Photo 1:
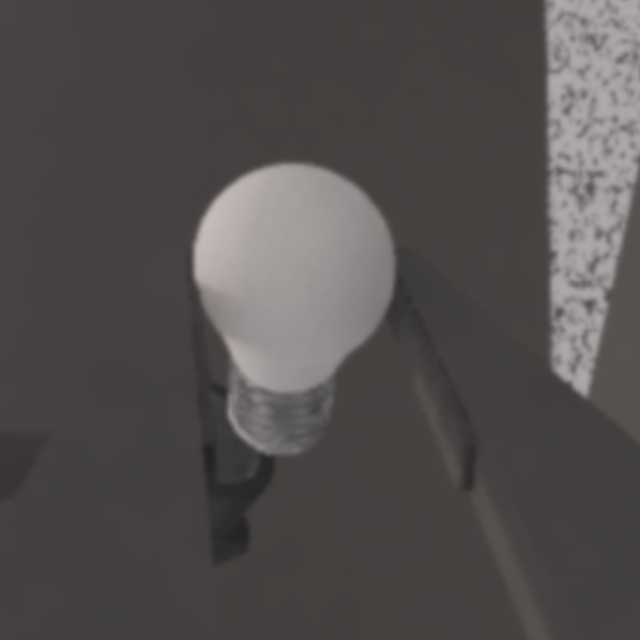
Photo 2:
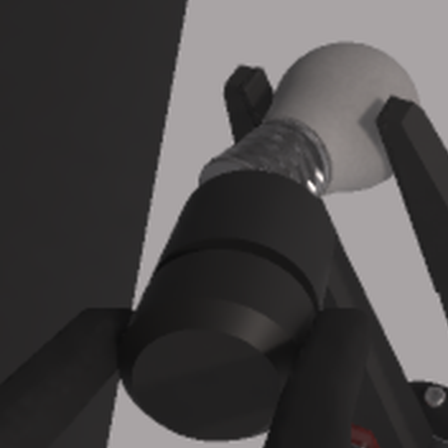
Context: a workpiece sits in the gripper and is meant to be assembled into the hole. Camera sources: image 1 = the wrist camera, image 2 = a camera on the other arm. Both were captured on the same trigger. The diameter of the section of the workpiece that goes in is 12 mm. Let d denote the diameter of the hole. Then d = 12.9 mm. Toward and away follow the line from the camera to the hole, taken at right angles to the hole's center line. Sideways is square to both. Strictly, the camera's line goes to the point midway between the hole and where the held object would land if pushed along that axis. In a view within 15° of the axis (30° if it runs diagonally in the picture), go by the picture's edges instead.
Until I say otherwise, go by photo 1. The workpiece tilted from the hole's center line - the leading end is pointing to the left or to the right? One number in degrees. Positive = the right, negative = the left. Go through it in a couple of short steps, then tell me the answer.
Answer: Leading end at (278, 413)
30 mm back along its center line: (297, 232)
If it were straight, that would be at (415, 246)
The difference has a component of 100.0 px to the left
At about 9.88 px/mm, that's 100.0 / 9.88 = 10.1 mm
Its rear end leans asin(10.1 / 30) = 20° that way, so its leading end points to the right
Final answer: 20

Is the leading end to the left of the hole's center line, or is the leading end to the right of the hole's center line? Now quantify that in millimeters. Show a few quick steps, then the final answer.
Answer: Leading end at (278, 413), hole at (213, 435)
Gap along the axis ≈ 8.1 mm
Pushed straight in, it lands at (246, 452)
Its miss has a component of 36.6 px to the right
Scale that way ≈ 8.58 px/mm
Offset = 36.6 / 8.58 = 4.3 mm
Final answer: right, 4.3 mm

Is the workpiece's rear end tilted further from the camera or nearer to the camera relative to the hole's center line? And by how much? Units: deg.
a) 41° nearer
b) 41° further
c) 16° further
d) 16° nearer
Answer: d

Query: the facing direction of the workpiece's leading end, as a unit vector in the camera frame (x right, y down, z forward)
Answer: [0.00, 0.80, 0.60]

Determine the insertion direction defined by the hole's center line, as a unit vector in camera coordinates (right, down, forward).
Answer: [-0.42, 0.74, 0.52]

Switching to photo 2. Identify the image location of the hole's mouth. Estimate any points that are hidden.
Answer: (258, 233)

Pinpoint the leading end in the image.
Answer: (235, 202)

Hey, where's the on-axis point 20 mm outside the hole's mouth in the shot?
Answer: (287, 144)

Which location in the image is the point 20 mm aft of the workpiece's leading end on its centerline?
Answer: (326, 132)

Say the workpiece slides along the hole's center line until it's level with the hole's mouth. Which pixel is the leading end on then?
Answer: (220, 242)
